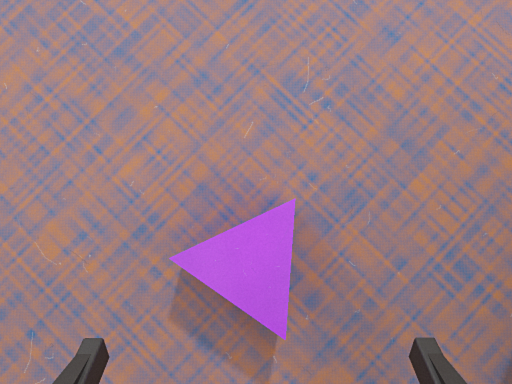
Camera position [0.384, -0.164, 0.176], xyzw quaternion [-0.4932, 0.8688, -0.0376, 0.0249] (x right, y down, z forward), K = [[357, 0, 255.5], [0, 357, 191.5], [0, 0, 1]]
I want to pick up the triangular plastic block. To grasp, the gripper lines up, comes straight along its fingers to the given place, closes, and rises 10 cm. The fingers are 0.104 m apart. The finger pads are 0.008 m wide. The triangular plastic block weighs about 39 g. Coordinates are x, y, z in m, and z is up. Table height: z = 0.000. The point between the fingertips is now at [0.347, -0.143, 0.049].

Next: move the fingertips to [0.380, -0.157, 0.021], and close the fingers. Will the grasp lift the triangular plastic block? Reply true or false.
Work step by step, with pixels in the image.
Open fingertips: [128, 240] and [369, 239]
Their height above the table: 0.021 m
Way in: clear.
The fingers overlap it by 0.017 m from their tips.
Width at the pads: 0.049 m
Once gripped, the pads press on it head-on.
Weight: about 39 g
Center of mass: [250, 260]
The pads can hold that.
Answer: true
